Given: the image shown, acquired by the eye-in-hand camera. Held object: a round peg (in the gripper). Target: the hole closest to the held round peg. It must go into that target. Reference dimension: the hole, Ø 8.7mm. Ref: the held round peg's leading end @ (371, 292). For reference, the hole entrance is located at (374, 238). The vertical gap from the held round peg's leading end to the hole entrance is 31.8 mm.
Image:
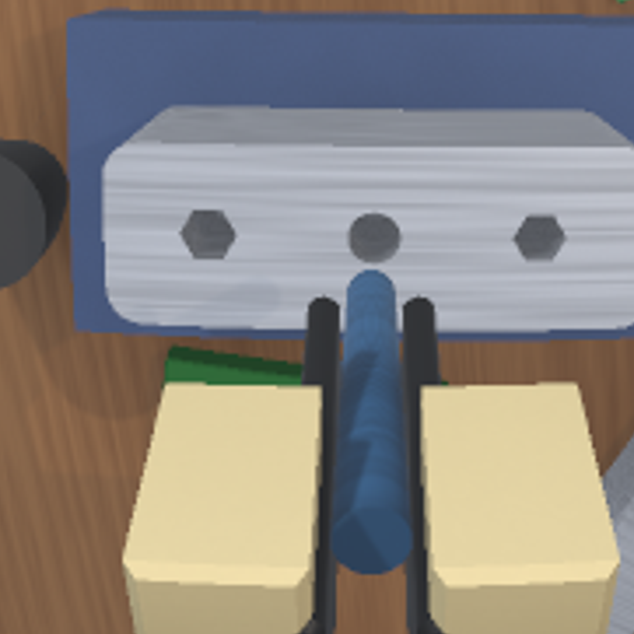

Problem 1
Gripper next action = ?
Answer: It's lined up and straight, so push it straight in.
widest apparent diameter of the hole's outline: 53 px
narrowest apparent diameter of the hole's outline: 51 px
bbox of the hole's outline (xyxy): [347, 212, 400, 263]
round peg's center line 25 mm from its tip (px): (371, 354)
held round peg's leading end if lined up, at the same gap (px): (374, 295)
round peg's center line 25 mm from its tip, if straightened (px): (371, 354)
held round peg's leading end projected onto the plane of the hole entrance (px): (371, 235)
